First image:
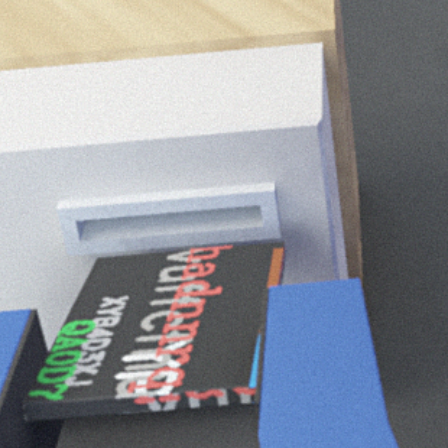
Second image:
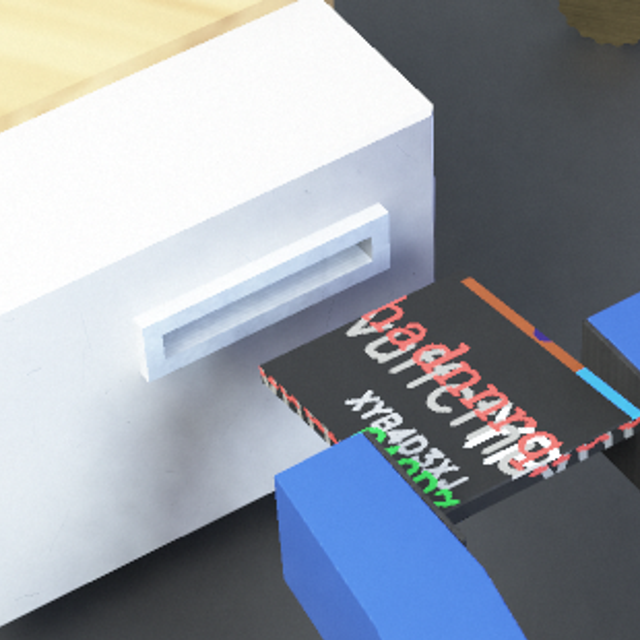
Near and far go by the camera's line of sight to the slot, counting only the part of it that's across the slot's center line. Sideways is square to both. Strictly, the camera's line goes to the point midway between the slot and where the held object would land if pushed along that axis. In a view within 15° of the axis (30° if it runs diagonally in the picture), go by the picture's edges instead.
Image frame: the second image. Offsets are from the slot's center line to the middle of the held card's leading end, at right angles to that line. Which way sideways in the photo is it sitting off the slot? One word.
right
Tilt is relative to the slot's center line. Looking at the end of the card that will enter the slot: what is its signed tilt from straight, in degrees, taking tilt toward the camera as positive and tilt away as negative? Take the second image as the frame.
-9.9°
